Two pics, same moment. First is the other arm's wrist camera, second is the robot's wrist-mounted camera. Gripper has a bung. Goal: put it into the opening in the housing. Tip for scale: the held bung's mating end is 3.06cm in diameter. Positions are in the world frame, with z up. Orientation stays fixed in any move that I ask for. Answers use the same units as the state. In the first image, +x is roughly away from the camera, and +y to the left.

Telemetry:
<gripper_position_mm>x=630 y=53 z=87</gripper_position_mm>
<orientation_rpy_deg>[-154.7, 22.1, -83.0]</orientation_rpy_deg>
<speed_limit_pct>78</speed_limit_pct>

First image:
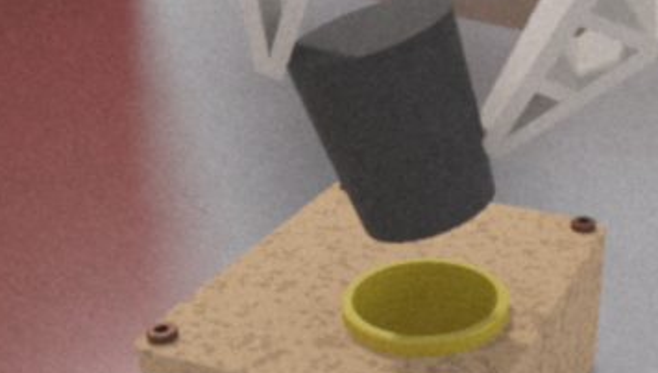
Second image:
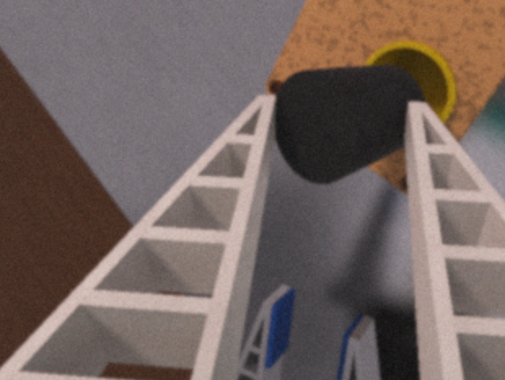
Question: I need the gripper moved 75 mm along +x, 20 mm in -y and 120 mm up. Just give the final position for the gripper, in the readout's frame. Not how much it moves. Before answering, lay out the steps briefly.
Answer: Now at x=630 y=53 z=87
Move by x=75 y=-20 z=120
x: 630 + 75 = 705
y: 53 - 20 = 33
z: 87 + 120 = 207
So: x=705 y=33 z=207
